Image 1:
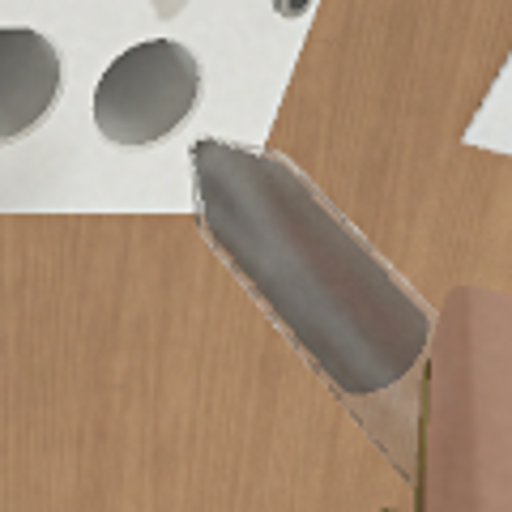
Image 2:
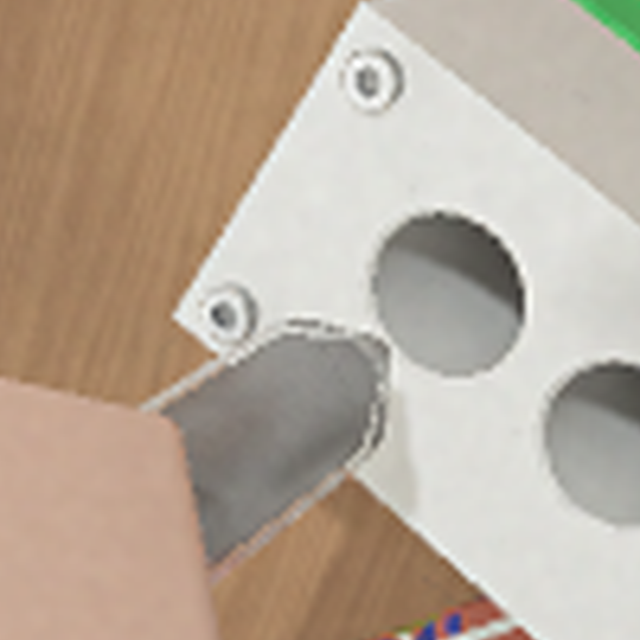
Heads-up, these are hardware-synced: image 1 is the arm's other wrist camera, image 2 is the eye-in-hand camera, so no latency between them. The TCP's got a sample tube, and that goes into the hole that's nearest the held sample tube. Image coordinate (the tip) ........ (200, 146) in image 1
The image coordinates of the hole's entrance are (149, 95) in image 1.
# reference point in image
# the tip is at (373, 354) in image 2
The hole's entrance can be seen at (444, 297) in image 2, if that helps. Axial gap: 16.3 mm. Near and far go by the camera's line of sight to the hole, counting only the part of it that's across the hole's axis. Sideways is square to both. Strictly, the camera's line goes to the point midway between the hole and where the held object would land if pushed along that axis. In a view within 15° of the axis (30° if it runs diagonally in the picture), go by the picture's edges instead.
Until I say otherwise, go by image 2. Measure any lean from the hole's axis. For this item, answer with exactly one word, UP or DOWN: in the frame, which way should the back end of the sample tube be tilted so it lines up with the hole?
UP
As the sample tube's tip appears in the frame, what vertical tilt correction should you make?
Tip tilted down
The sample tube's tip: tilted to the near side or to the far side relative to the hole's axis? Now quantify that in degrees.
far side, 1°
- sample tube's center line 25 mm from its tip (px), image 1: (290, 248)
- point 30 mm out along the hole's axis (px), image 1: (255, 205)
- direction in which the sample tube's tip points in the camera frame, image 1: [-0.57, -0.57, 0.60]
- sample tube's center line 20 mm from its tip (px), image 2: (277, 423)
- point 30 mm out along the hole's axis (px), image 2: (301, 383)
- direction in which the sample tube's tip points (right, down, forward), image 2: [0.58, -0.31, 0.76]
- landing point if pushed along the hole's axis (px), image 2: (446, 309)
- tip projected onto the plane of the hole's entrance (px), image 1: (146, 89)
